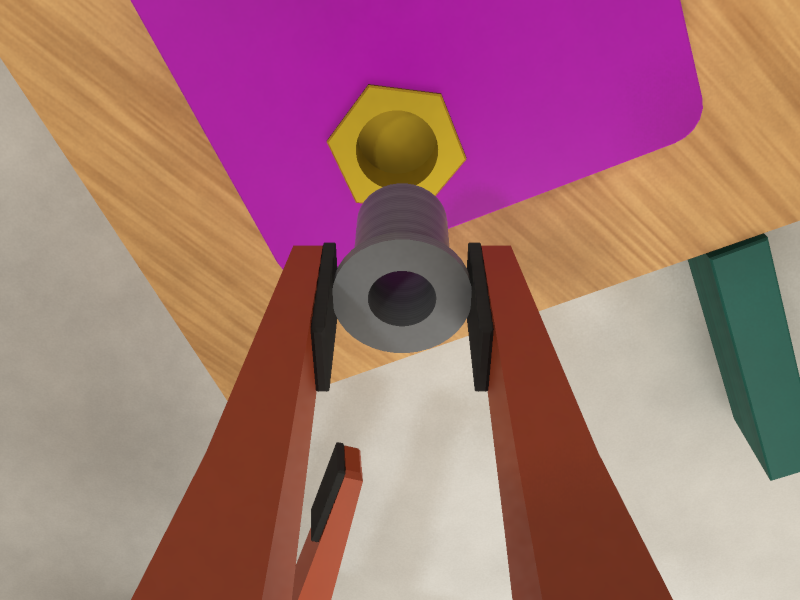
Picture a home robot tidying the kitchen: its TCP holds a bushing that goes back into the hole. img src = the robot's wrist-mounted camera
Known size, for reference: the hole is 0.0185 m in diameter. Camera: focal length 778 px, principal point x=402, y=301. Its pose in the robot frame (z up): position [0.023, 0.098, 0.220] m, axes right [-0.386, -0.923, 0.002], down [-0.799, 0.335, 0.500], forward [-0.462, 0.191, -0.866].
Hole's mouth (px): x=397, y=151
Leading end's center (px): x=402, y=223
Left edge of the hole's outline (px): x=355, y=150
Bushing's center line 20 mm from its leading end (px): x=402, y=289
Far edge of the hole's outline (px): x=396, y=189
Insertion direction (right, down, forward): [0.00, -0.50, 0.87]
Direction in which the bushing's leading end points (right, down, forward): [0.00, -0.59, 0.81]
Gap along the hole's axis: 43.1 mm
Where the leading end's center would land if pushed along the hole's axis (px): x=401, y=143
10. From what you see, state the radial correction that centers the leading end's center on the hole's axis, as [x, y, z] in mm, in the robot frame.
[-1.1, 1.6, 0.0]
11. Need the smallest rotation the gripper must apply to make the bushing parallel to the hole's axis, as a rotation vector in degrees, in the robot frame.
[3, 6, 0]
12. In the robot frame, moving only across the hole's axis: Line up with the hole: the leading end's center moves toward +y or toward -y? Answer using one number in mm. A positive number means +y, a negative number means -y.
1.6
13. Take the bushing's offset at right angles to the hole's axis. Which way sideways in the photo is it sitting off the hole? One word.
right
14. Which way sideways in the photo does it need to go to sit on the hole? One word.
left
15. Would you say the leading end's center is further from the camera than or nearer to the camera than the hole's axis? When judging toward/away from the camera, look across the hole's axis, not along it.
Nearer
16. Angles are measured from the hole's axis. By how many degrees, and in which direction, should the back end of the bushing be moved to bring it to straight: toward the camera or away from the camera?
6°, toward the camera
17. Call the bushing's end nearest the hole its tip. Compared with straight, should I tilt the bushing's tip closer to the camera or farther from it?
Farther from the camera.
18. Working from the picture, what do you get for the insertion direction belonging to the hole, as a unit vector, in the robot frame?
[0.00, 0.00, -1.00]
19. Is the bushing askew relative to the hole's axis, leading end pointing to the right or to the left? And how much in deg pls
0°
